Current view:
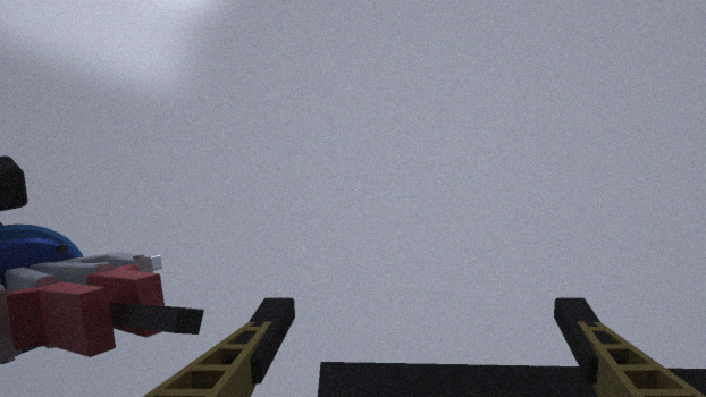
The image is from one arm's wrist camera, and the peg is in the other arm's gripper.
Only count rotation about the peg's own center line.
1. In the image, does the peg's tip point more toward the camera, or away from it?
Toward
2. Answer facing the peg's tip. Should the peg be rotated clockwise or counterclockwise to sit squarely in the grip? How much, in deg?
Counterclockwise, 24 degrees
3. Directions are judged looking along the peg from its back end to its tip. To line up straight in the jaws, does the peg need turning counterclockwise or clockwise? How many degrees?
Clockwise, 24 degrees
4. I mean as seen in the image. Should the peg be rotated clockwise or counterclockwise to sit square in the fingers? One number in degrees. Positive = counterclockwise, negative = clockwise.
+24
